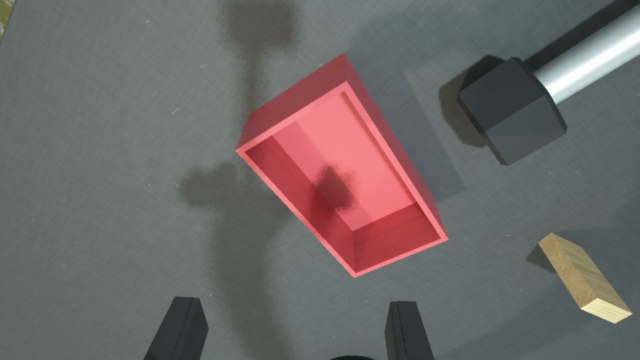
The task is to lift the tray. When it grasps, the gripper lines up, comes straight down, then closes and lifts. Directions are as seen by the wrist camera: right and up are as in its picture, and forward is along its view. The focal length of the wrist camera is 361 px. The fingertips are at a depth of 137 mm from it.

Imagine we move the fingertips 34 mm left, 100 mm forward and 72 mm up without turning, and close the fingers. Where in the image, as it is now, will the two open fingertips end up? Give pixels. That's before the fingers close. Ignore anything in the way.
[201, 147] and [307, 149]

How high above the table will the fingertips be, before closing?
42 mm

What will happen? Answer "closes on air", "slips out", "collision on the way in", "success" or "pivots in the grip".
success
